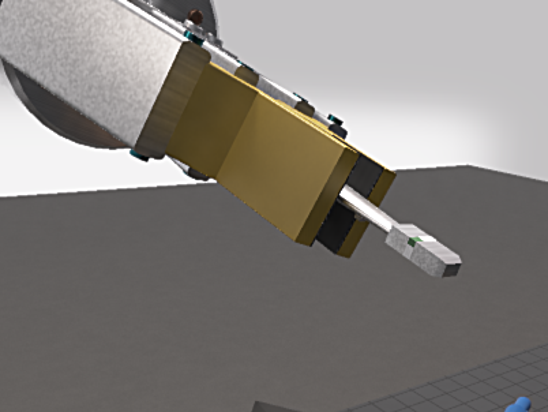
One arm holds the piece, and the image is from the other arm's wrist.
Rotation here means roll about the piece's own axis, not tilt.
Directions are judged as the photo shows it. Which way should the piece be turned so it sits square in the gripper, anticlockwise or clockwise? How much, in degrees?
15.1° clockwise
